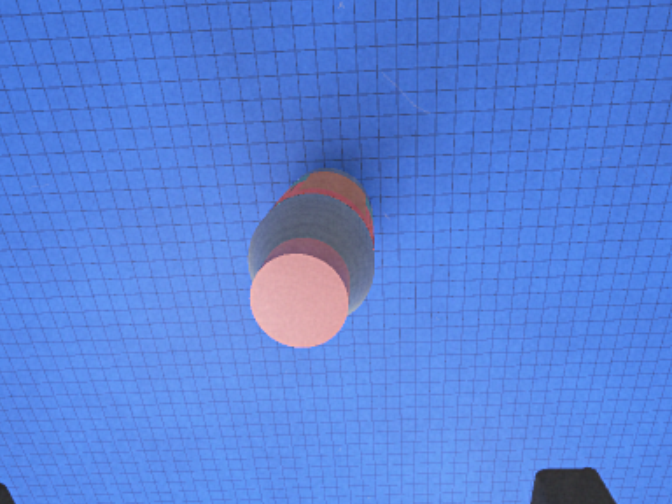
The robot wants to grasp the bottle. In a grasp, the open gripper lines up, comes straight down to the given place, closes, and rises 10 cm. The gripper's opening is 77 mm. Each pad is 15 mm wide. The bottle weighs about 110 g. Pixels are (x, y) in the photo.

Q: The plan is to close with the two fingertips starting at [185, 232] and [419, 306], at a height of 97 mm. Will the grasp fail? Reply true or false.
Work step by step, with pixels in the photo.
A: Way in: clear.
The fingers overlap it by 22 mm from their tips.
Width at the pads: 29 mm
Once gripped, the pads press on it about 25° from head-on.
Weight: about 110 g
Center of mass: [319, 243], 2 mm horizontally from the middle of where it's gripped
The pads can hold that.
Answer: false
